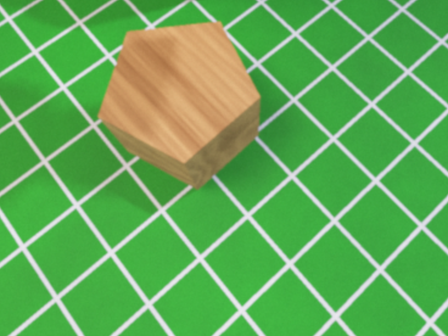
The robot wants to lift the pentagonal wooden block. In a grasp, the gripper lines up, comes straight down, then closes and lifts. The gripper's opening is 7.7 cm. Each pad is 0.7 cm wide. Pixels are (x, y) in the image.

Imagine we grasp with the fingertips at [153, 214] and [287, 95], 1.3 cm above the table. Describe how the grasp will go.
It's held firmly, and lifts cleanly.
